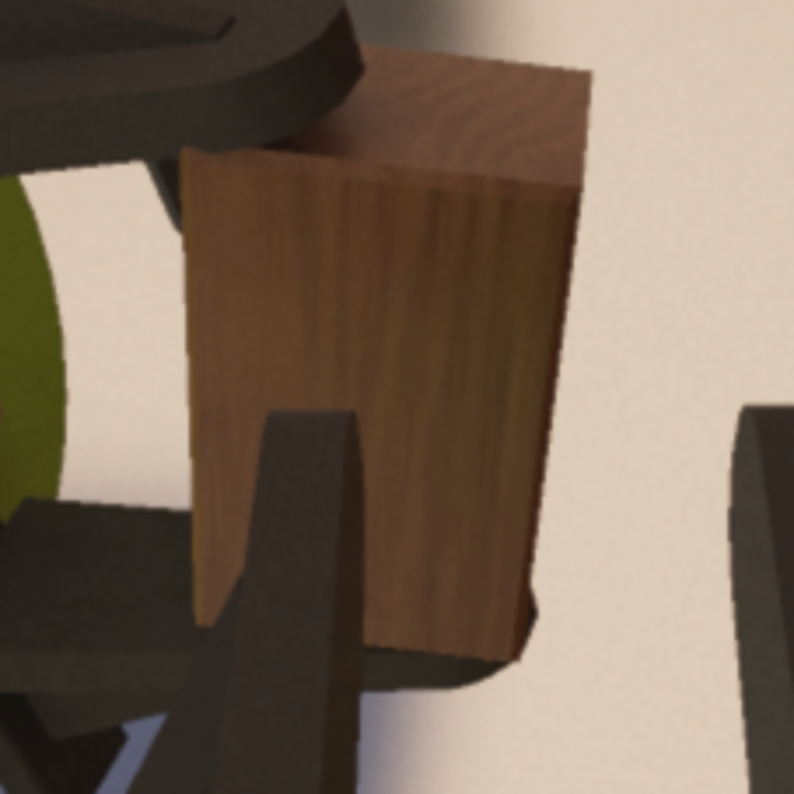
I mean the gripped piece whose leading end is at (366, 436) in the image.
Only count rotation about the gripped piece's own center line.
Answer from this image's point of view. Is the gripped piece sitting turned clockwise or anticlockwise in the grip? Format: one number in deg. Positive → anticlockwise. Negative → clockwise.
-19
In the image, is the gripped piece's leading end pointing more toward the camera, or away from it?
toward
